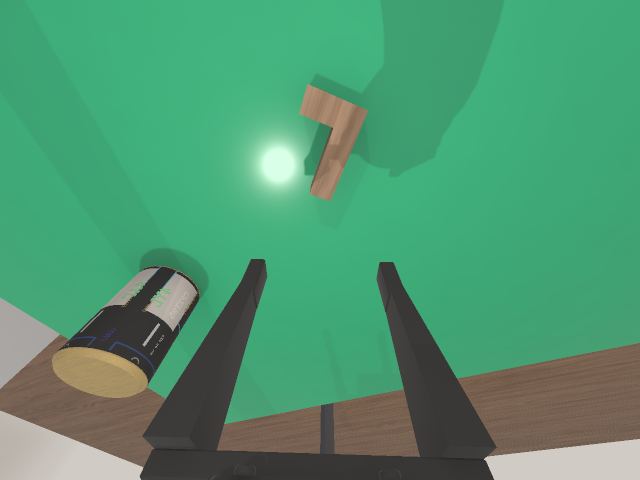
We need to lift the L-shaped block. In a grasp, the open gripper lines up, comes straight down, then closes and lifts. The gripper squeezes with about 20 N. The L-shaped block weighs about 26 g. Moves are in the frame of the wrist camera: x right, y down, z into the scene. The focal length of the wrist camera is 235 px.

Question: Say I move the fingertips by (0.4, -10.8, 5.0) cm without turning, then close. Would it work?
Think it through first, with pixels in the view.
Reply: Open fingertips: (285, 122) and (366, 123)
Their height above the table: 0.7 cm
Way in: clear.
The fingers overlap it by 1.6 cm from their tips.
Width at the pads: 4.5 cm
Once gripped, the pads press on it about 20° from head-on.
Weight: about 26 g
Center of mass: (332, 141), 1.4 cm horizontally from the middle of where it's gripped
The pads can hold that.
Answer: Yes.

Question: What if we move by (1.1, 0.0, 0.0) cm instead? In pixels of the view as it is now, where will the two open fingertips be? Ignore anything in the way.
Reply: (285, 268) and (396, 270)

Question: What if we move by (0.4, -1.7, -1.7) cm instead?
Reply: (266, 237) and (394, 240)

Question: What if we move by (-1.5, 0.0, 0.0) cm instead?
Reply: (239, 267) and (350, 270)

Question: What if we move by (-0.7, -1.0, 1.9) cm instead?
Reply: (261, 248) and (359, 251)
